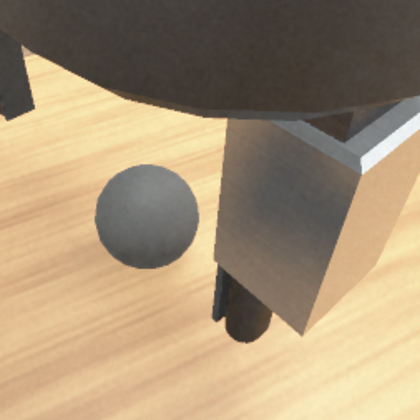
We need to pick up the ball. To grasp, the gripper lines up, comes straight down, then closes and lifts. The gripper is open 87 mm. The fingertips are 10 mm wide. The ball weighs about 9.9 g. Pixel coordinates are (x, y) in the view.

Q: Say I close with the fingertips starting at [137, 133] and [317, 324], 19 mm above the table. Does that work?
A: No.
